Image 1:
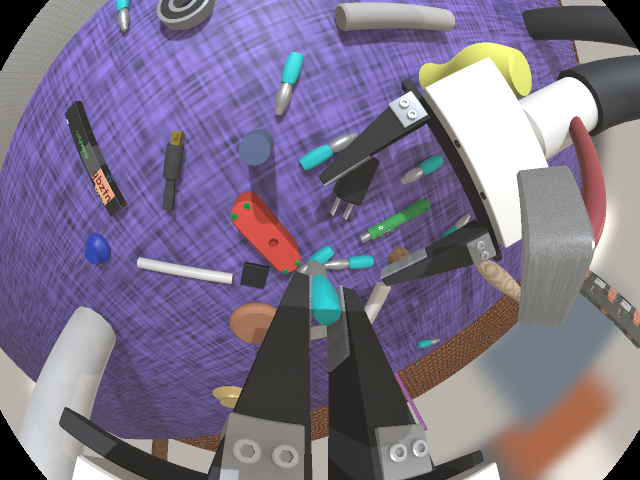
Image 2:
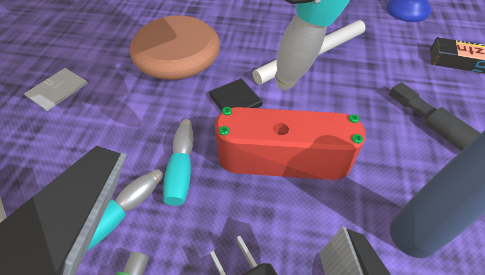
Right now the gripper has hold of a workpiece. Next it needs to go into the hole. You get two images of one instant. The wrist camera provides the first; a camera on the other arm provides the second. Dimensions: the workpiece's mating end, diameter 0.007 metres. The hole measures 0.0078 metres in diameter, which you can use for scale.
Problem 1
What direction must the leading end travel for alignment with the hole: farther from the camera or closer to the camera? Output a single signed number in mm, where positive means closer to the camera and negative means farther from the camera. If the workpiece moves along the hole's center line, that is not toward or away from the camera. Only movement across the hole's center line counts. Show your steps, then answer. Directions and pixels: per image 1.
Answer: Image 1: leading end at (313, 263), hole at (273, 242)
Image 2: leading end at (282, 85), hole at (280, 128)
Let g be the gap along the axis, d the offset away from image 1's camera, and s the offset to the right in image 1
s ≈ 23.0 mm
In image 1 it looks 14.1 mm out along the axis: 0.46 g + 0.88 d - 0.12 s = 14.1
In image 2 it looks 13.9 mm out along the axis: 0.64 g + 0.27 d - 0.72 s = 13.9
Solving: g = 50.7 mm, d = -7.3 mm
Answer: -7.3
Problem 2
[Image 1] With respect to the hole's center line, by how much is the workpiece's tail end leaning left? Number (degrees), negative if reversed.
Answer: 4
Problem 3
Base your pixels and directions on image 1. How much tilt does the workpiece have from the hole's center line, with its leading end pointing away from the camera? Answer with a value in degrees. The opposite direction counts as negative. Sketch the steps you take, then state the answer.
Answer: Leading end at (313, 263)
50 mm back along its center line: (326, 311)
If it were straight, that would be at (337, 328)
The difference has a component of 16.9 px closer to the camera
At about 1.62 px/mm, that's 16.9 / 1.62 = 10.4 mm
Its tail end leans asin(10.4 / 50) = 12° that way, so its leading end points farther from the camera
Answer: 12
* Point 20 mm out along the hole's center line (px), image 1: (274, 255)
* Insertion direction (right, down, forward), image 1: [-0.24, -0.45, 0.86]
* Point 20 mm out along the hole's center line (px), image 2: (284, 99)
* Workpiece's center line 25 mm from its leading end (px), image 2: (312, 18)
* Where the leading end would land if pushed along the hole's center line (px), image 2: (272, 169)
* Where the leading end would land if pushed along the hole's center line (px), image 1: (300, 228)
